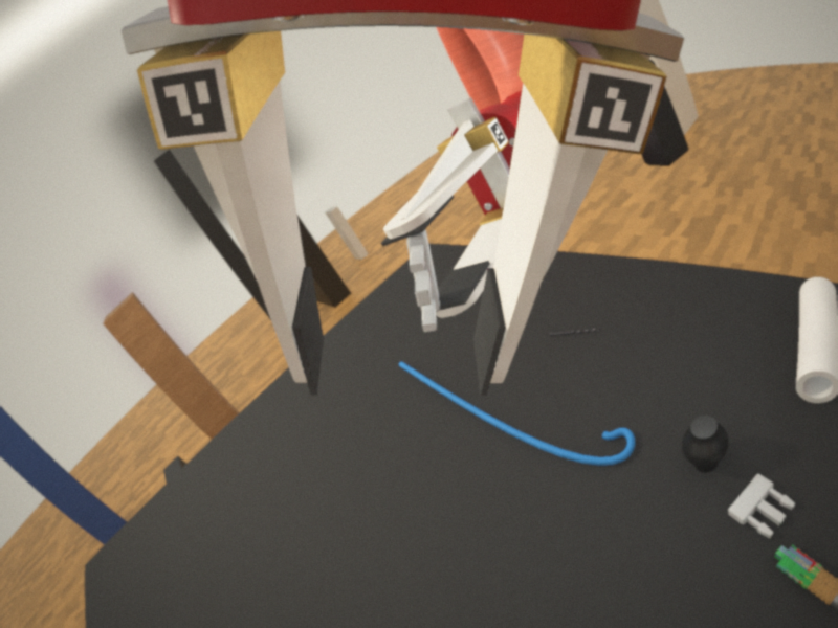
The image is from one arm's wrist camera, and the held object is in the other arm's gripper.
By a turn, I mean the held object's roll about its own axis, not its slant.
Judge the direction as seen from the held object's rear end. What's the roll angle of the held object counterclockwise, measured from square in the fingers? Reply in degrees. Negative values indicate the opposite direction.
18

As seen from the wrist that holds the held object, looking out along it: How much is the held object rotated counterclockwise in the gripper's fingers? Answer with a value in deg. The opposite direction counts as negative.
18

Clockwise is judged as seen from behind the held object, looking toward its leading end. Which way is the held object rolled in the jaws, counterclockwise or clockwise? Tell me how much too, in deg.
Counterclockwise, 18°

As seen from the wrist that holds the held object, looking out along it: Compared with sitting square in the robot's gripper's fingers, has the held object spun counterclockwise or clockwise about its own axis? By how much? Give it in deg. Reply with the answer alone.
Counterclockwise, 18°
